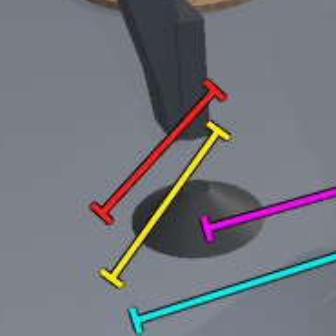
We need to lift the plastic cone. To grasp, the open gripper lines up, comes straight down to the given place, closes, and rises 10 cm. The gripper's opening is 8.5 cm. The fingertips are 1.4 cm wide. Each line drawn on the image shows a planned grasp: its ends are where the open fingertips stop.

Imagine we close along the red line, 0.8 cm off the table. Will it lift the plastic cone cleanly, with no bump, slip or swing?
No.
